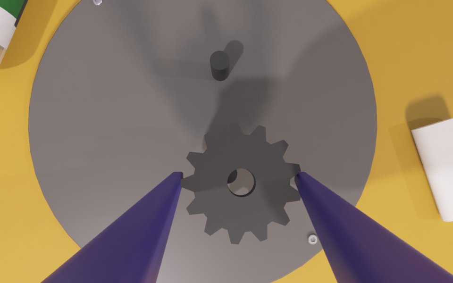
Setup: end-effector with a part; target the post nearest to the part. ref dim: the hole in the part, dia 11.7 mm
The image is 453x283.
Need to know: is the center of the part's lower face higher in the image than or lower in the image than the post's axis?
lower
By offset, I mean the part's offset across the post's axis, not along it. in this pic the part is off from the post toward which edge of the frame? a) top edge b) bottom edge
b
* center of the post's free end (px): (227, 173)
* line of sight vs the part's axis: 3.4°
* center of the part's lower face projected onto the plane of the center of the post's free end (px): (239, 180)
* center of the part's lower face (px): (240, 181)
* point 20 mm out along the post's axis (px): (227, 174)
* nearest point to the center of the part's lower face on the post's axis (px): (227, 174)
